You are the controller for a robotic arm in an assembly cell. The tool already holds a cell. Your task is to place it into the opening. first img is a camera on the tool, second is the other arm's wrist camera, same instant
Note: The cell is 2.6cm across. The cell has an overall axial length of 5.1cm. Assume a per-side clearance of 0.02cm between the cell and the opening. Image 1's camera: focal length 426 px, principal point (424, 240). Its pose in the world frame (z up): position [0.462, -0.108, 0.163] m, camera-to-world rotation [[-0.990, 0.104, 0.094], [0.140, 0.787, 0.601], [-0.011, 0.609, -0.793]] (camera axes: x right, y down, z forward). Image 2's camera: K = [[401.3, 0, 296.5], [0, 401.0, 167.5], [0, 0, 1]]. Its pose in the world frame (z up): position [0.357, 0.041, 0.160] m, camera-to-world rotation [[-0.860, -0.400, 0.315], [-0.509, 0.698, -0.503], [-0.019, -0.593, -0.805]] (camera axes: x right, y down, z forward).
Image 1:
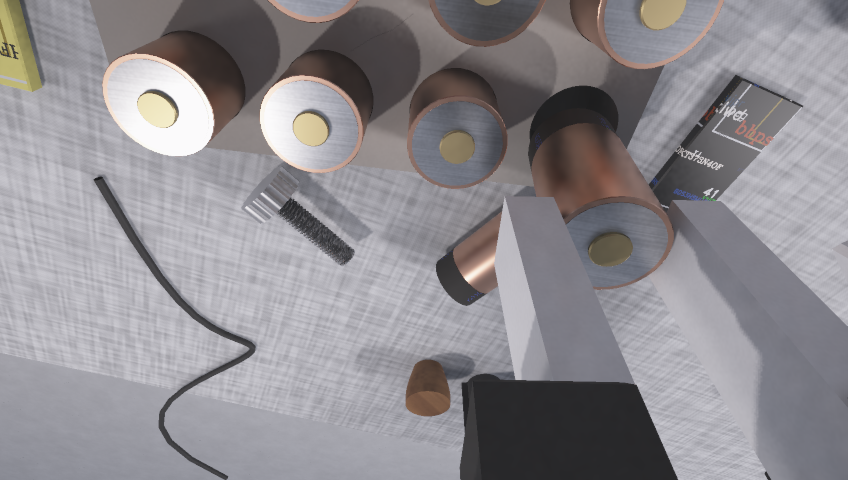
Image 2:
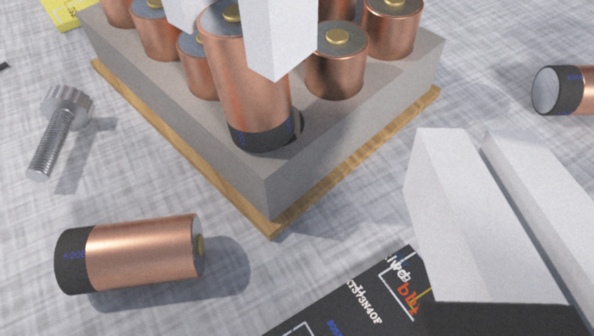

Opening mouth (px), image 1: (573, 129)
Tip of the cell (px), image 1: (570, 148)
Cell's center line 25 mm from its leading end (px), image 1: (586, 189)
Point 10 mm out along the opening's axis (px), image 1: (582, 143)
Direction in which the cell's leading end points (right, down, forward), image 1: [0.10, -0.60, 0.79]
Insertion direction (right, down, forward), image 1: [0.01, -0.61, 0.79]
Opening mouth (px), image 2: (272, 123)
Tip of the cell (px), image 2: (263, 129)
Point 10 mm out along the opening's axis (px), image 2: (270, 106)
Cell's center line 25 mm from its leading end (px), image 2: (252, 80)
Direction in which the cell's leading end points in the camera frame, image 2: [0.09, 0.64, 0.77]
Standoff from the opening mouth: 1 mm
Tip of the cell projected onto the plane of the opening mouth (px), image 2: (263, 131)
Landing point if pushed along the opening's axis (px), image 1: (569, 146)

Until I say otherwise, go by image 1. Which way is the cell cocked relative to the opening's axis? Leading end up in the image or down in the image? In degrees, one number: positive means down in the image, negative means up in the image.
0

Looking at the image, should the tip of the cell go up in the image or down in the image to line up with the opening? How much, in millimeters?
6 mm up

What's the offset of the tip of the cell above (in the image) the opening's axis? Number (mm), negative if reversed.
-6

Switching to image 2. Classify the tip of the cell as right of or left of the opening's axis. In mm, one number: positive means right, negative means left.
-4

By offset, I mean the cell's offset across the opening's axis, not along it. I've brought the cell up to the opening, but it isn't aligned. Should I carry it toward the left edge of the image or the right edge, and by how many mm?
The right edge, 4 mm

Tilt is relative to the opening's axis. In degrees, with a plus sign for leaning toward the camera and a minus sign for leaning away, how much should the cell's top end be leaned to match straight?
+4°

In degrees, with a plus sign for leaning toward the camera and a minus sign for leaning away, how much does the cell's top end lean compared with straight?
-4°
